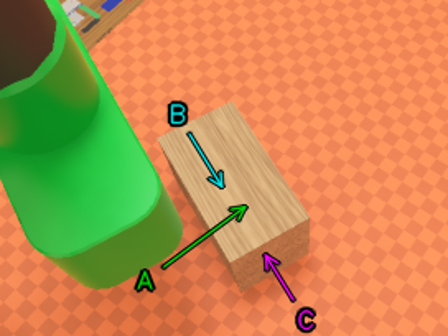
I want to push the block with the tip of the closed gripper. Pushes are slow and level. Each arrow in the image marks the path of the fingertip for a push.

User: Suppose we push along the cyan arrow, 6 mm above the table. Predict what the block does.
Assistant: It slides along with almost no turn.
